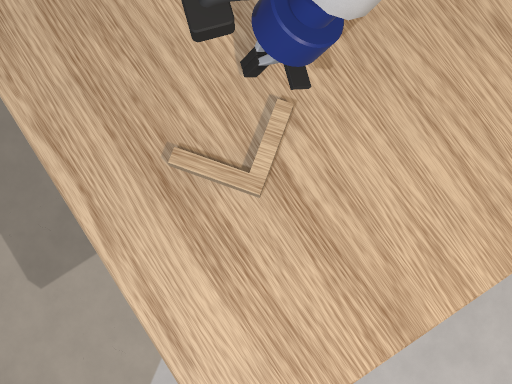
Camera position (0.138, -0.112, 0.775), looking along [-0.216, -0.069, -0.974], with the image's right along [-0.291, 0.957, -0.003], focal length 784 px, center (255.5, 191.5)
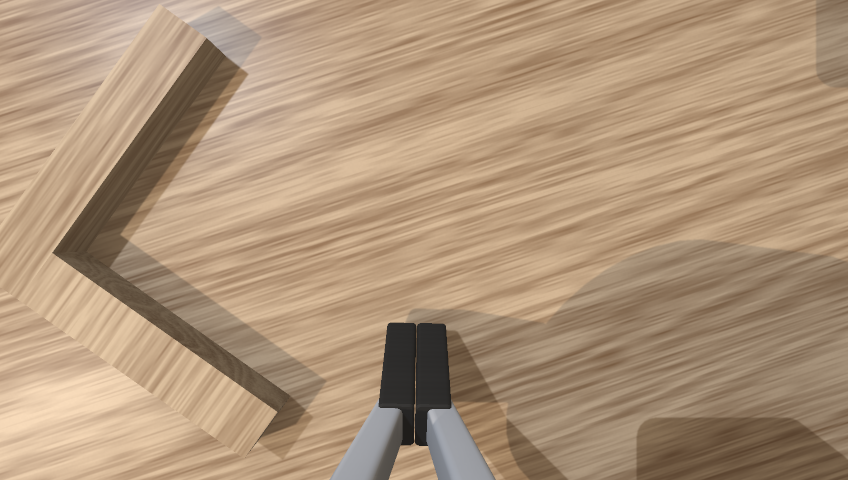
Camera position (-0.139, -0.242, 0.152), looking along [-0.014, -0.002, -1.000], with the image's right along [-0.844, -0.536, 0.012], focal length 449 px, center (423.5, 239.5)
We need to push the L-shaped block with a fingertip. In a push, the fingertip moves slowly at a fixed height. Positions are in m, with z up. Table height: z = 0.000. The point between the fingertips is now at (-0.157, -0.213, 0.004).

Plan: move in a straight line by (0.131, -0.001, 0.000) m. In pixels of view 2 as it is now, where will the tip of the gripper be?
(79, 125)

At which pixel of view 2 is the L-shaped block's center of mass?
(131, 245)

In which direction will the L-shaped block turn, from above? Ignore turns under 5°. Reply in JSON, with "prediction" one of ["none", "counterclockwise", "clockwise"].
{"prediction": "counterclockwise"}
